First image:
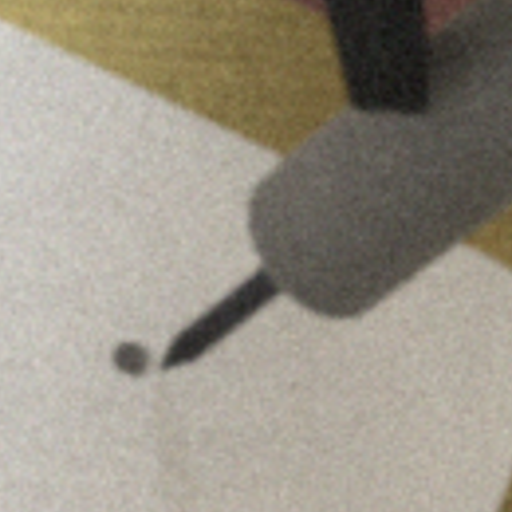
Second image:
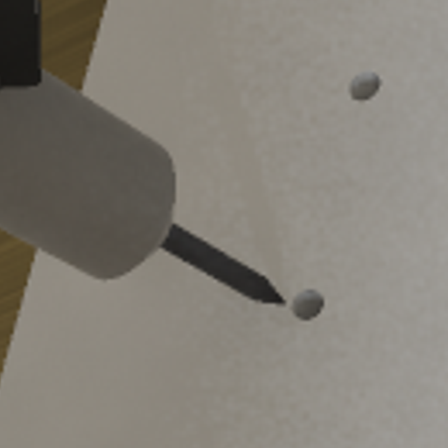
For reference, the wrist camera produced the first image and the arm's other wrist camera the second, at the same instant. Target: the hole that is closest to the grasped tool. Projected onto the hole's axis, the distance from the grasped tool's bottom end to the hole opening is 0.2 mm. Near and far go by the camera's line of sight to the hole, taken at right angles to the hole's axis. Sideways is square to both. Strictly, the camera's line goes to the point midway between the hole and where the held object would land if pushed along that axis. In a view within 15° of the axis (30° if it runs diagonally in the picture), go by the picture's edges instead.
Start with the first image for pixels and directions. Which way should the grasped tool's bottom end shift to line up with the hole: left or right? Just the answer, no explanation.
left
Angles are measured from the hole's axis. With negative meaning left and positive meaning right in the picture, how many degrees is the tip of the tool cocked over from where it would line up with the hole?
-21°
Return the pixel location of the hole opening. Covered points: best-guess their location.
[132, 358]
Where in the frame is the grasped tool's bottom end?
[160, 368]
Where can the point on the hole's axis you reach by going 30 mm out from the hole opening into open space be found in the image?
[234, 50]
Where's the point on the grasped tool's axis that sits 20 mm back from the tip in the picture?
[346, 220]
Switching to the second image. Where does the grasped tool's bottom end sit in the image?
[284, 303]
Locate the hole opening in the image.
[307, 304]
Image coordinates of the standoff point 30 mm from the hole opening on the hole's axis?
[151, 66]
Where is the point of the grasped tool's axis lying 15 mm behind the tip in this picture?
[145, 223]
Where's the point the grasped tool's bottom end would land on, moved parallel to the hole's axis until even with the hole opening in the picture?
[285, 304]
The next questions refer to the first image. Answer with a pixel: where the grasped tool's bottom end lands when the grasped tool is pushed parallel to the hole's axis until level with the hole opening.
[160, 369]
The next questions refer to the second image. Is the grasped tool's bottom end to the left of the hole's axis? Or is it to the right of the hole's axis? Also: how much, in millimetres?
left, 1.4 mm
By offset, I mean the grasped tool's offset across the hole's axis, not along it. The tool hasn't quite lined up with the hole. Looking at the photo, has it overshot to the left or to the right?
It has overshot to the left.
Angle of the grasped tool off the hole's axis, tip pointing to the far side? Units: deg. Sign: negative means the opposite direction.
-11
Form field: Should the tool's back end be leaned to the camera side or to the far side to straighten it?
The back end should be leaned 11° to the camera side.
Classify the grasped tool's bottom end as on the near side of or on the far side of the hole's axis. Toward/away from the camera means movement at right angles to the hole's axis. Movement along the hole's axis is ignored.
far side
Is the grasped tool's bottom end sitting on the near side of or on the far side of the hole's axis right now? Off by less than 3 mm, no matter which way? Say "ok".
ok
